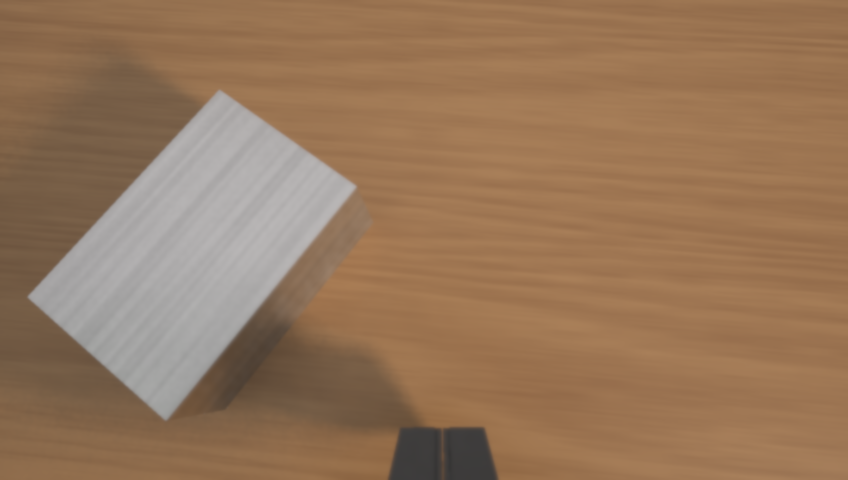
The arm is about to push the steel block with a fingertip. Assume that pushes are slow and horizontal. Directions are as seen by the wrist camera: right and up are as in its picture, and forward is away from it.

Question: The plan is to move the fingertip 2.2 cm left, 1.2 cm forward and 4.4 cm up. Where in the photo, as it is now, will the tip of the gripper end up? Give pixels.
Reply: [329, 204]

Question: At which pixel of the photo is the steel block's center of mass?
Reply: [222, 255]

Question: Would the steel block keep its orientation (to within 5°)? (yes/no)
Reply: no
